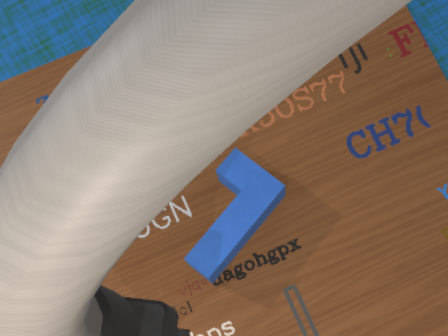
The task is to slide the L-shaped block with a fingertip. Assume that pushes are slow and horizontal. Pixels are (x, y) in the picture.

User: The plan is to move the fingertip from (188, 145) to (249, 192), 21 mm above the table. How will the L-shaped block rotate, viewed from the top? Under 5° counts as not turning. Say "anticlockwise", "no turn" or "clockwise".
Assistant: clockwise
